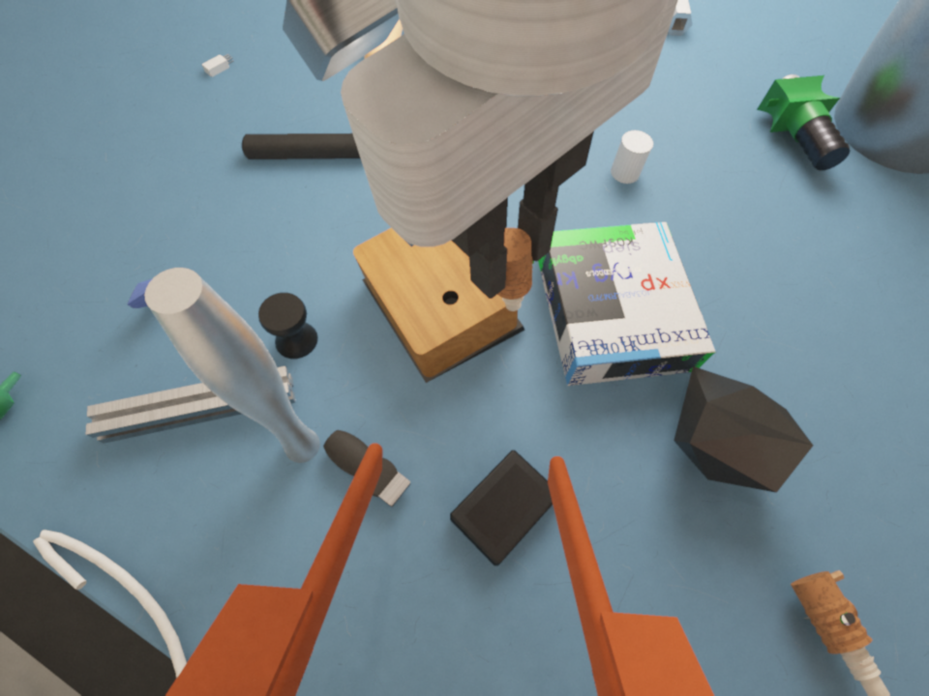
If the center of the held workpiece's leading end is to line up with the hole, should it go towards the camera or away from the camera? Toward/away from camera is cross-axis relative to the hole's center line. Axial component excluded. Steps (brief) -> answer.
Tip at [513, 304], hole at [450, 297]
Gap along the axis ≈ 12.6 mm
Pushed straight in, it lands at [512, 316]
Its miss has a component of 24.2 px towards the camera
Scale that way ≈ 1.73 px/mm
Offset = 24.2 / 1.73 = 14.0 mm
So: Away

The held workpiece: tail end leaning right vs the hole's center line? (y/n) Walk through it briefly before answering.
Tip at [513, 304]
30 mm back along its center line: [511, 269]
If it were straight, that would be at [514, 271]
The difference has a component of 2.5 px left
At about 2.32 px/mm, that's 2.5 / 2.32 = 1.1 mm
Its tail end leans asin(1.1 / 30) = 2° that way, so its tip points right
So: No

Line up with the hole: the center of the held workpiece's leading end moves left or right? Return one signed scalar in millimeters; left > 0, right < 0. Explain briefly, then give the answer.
Tip at [513, 304], hole at [450, 297]
Gap along the axis ≈ 12.6 mm
Pushed straight in, it lands at [512, 316]
Its miss has a component of 60.7 px right
Scale that way ≈ 1.96 px/mm
Offset = 60.7 / 1.96 = 31.0 mm
So: 31.0

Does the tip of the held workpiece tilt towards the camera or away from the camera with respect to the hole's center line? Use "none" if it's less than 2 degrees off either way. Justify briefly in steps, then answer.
If it were straight, the held workpiece would be seen about 28° from end-on
It's seen about 31° from end-on
Its tail end leans 31 - 28 = 3° away from the camera, so its tip points towards the camera
So: Towards

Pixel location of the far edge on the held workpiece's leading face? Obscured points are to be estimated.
[512, 298]

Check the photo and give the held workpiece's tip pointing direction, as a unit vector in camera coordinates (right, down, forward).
[0.11, 0.44, 0.89]

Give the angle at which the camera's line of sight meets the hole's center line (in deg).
29 degrees

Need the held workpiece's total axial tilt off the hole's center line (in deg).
3 degrees
